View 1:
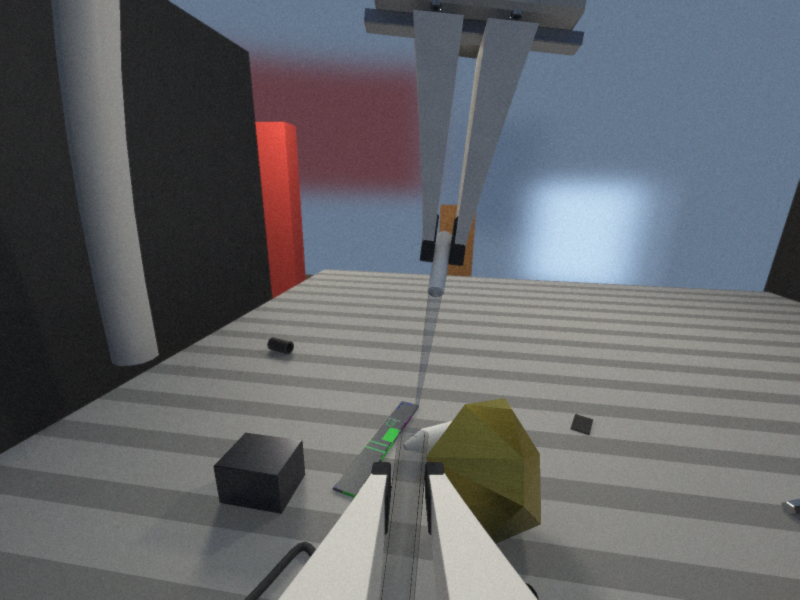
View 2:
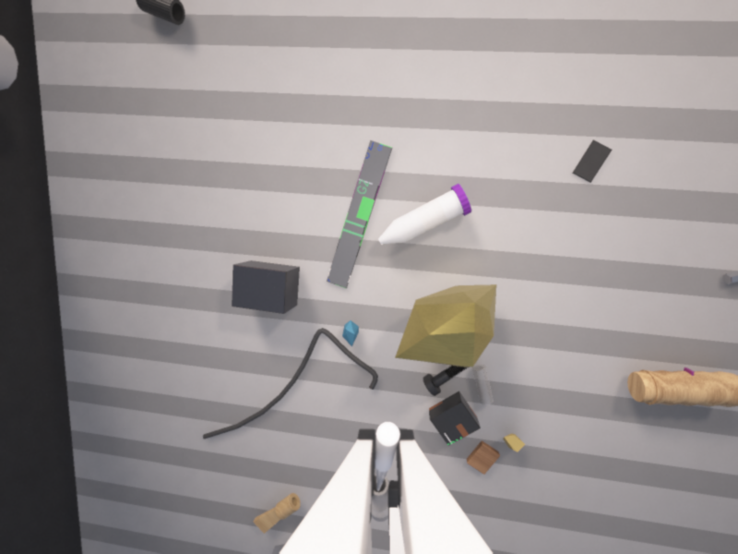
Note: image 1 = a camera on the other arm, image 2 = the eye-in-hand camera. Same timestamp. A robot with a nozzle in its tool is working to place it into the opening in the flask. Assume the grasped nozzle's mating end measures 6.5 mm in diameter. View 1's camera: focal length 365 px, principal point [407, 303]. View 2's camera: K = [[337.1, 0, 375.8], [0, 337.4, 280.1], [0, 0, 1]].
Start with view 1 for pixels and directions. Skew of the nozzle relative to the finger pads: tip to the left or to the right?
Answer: Left
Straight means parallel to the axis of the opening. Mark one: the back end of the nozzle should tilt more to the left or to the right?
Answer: left
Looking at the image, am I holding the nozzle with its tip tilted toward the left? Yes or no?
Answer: Yes
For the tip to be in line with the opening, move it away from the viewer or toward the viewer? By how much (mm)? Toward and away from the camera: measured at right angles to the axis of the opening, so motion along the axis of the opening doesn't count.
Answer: 4.2 mm away
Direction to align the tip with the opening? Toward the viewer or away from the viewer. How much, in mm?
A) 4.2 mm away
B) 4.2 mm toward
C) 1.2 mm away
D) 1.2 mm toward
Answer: A
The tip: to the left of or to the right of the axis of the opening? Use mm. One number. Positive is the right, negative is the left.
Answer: 0.1
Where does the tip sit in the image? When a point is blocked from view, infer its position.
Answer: [416, 409]
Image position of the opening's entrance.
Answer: [413, 432]
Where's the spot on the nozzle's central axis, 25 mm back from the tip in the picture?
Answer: [426, 350]
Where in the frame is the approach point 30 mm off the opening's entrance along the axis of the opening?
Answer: [421, 359]
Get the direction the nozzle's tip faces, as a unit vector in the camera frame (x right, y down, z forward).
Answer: [-0.17, 0.81, -0.56]
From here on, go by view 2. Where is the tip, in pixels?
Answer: [378, 489]
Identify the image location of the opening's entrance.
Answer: [378, 483]
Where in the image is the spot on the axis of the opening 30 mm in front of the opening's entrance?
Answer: [377, 470]
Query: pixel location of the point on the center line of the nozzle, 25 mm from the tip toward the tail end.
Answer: [380, 478]
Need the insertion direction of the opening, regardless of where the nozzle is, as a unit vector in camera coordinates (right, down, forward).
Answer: [0.02, 0.67, 0.74]
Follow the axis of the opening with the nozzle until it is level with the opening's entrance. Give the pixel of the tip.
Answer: [378, 492]
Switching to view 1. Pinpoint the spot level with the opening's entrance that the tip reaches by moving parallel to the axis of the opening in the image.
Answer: [414, 429]
